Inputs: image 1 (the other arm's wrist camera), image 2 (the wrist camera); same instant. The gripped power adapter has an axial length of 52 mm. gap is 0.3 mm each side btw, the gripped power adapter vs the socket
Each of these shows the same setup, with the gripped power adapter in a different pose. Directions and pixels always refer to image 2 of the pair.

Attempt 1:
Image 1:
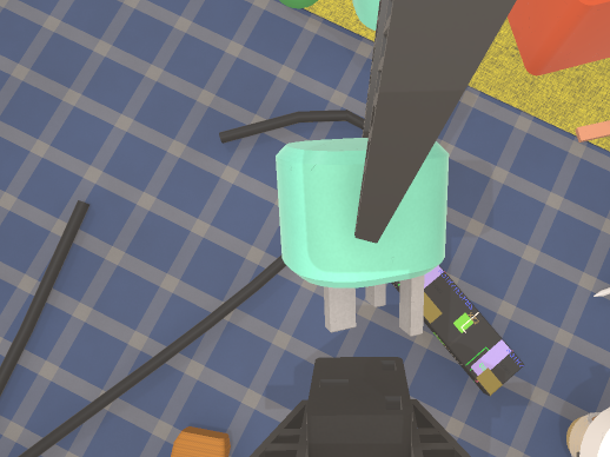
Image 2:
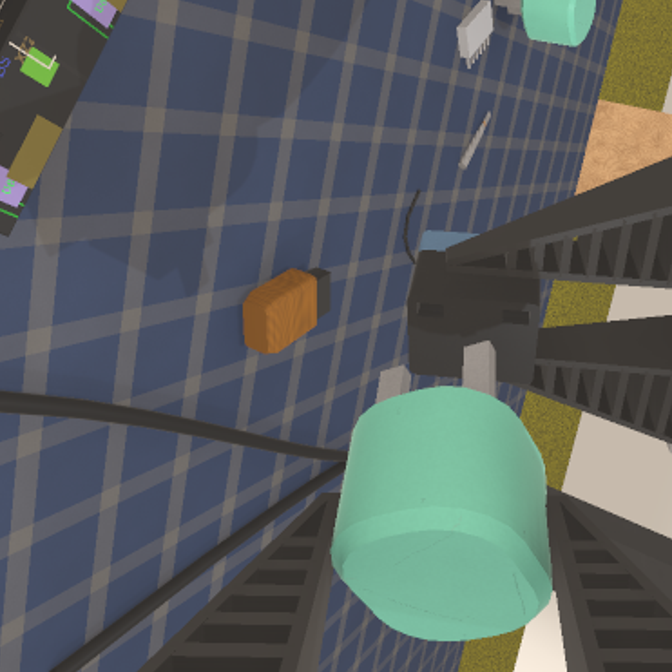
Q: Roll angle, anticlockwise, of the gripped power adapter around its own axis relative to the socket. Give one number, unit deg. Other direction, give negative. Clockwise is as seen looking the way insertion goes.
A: 25

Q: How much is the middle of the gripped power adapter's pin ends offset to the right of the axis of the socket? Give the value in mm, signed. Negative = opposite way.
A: -3

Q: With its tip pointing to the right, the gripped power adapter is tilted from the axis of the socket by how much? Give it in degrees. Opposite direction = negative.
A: -3

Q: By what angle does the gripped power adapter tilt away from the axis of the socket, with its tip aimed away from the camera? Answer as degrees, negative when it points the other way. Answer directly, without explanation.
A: 0

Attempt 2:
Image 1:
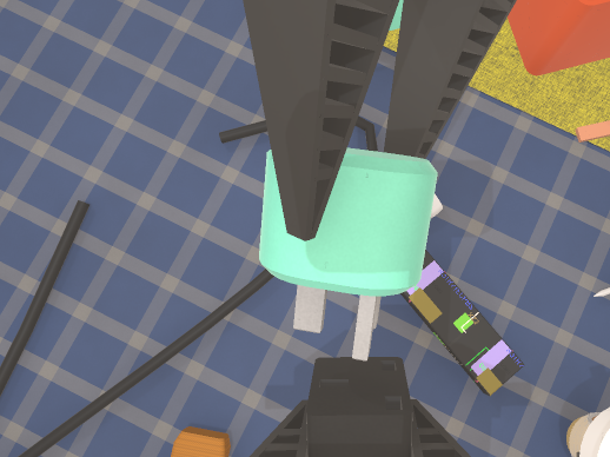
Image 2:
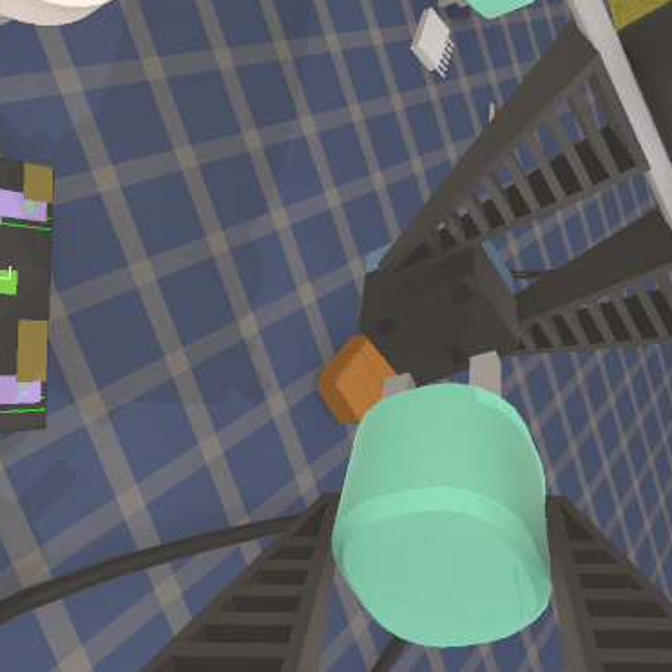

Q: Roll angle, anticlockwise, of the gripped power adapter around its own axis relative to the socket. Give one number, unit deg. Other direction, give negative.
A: -8

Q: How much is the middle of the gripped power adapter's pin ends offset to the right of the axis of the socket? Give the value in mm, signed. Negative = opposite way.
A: 4

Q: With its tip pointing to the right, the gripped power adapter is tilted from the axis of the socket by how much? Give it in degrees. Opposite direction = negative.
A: 4

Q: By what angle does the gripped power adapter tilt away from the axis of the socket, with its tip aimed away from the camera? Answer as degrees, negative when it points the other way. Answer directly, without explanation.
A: 6

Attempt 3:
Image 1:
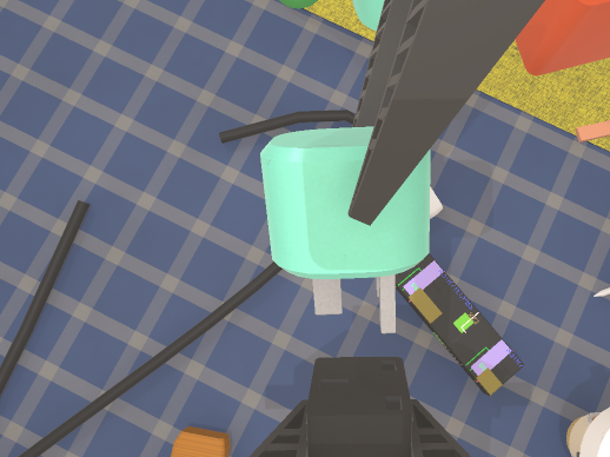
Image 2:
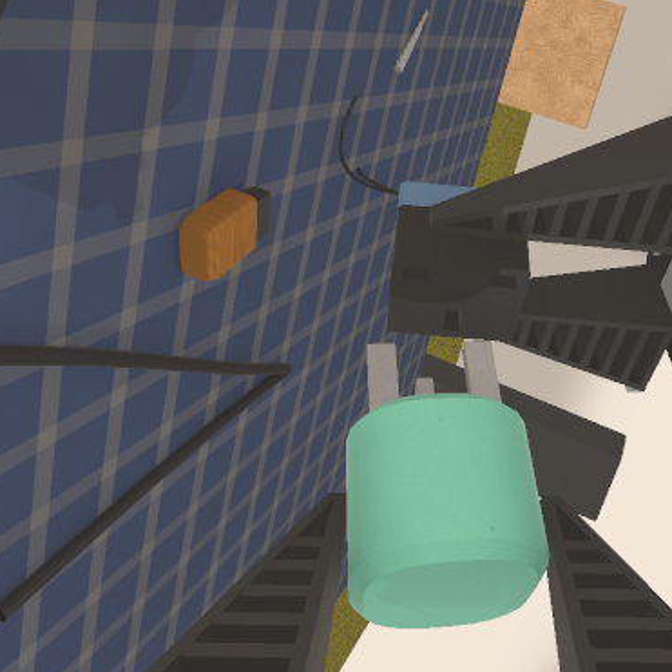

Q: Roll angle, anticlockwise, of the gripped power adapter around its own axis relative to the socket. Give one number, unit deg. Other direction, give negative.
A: 1

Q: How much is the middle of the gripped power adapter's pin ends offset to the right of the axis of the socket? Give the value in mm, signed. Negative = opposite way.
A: -7

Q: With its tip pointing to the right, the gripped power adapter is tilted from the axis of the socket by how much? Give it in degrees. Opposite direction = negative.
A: -7

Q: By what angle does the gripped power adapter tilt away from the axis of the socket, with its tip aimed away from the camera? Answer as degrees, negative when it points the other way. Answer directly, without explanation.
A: -3
